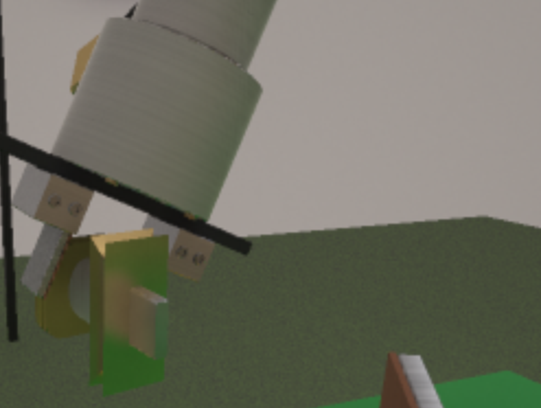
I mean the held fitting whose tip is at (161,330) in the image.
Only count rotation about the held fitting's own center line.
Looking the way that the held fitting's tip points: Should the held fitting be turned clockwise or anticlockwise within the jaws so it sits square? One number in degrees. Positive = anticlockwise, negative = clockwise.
25
